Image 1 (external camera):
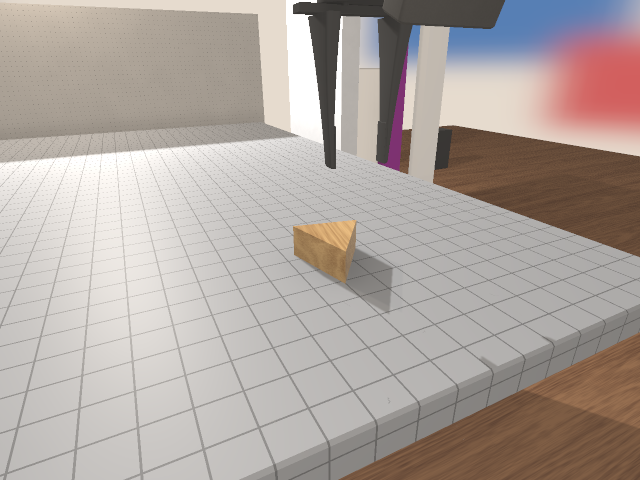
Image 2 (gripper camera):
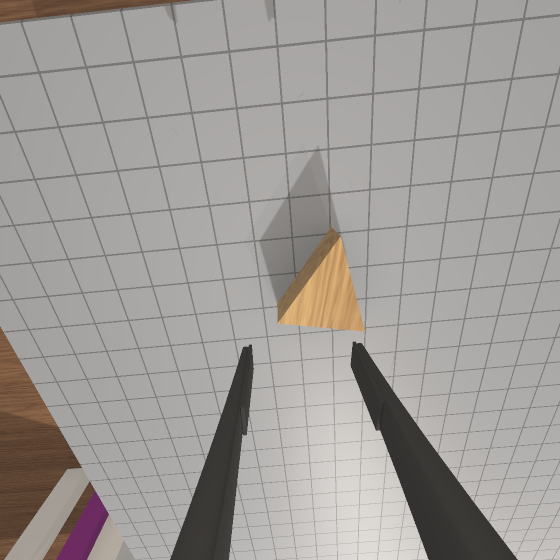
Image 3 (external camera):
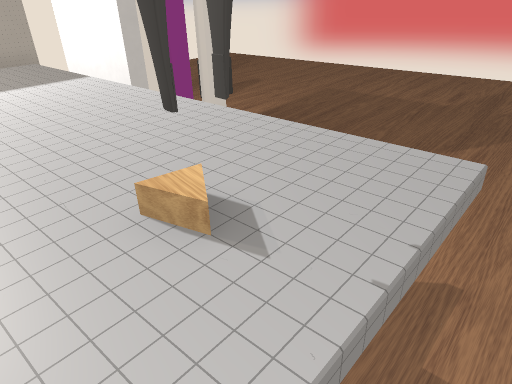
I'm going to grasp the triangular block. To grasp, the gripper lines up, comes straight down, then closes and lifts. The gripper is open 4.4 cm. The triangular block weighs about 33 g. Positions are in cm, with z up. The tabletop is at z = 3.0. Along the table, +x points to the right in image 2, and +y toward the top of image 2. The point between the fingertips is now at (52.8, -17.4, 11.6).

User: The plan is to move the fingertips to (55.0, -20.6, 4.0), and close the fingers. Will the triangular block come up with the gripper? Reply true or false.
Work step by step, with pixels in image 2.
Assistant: Open fingertips: (291, 325) and (348, 323)
Their height above the table: 1.0 cm
Way in: a finger hits the triangular block at (358, 329).
Answer: false
